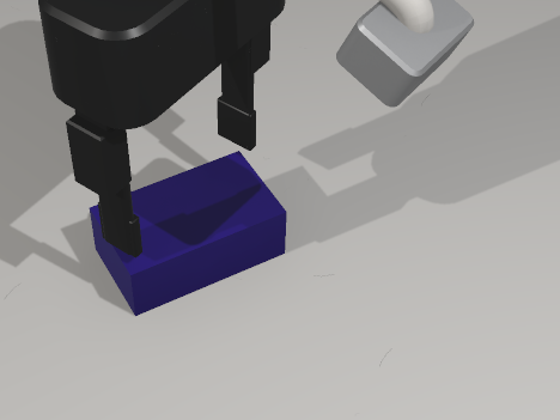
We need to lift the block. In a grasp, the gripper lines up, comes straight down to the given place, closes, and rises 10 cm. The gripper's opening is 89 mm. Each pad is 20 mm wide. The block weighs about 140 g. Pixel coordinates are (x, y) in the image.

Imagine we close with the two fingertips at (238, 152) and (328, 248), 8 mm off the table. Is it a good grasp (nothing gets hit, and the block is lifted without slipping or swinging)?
No.
